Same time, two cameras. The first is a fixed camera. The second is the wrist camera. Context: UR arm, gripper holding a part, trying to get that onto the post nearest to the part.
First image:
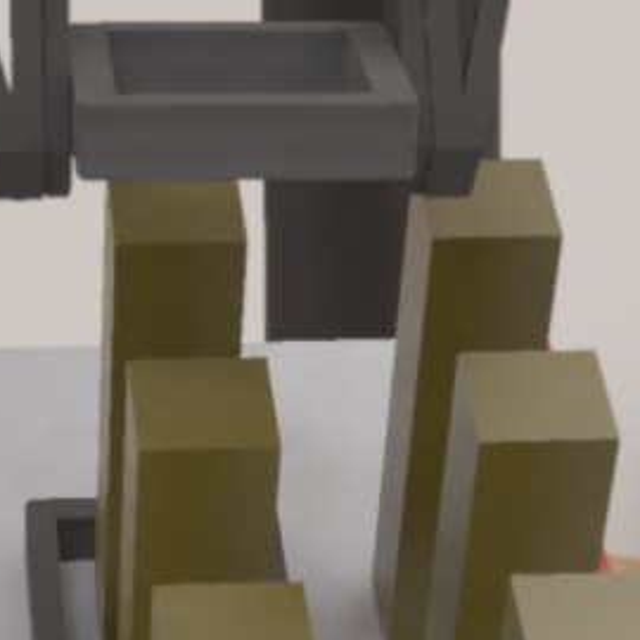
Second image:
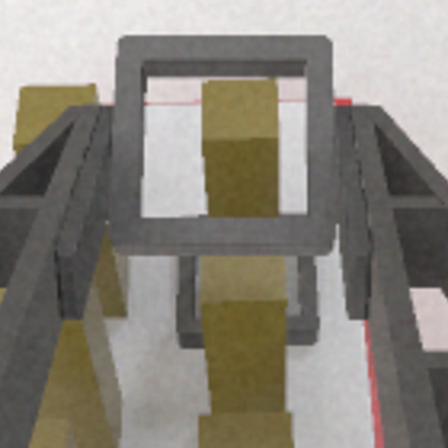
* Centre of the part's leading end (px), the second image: (225, 153)
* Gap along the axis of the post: 27.3 mm
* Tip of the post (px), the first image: (203, 402)
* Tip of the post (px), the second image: (242, 264)
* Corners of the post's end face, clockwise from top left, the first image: (127, 360), (267, 356), (281, 446), (137, 450)
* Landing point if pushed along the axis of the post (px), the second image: (232, 271)
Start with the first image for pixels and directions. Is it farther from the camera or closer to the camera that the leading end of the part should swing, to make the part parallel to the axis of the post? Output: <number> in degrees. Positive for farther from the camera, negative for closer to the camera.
19
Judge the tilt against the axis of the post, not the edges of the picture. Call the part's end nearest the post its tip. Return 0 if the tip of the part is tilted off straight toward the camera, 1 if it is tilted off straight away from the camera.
0
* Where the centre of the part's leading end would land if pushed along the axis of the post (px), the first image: (219, 393)
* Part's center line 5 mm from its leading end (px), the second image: (223, 139)
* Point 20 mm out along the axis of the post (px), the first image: (213, 216)
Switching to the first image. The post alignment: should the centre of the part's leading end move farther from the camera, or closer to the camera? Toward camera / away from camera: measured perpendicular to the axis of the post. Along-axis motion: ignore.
Closer
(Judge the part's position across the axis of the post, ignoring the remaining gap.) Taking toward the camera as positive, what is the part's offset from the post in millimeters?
-1.4 mm
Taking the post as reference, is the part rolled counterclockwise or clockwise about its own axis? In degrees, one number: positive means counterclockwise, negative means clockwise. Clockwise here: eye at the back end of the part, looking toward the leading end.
-2
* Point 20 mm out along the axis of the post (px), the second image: (238, 180)
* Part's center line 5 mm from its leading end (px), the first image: (235, 75)
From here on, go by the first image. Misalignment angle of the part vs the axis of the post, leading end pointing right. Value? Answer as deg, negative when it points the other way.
2
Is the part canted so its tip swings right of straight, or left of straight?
Right
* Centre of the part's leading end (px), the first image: (234, 135)
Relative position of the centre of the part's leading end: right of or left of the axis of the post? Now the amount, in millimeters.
Right, 1.4 mm
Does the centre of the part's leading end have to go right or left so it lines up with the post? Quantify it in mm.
Left, 1.4 mm
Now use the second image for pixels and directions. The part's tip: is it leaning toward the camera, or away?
away
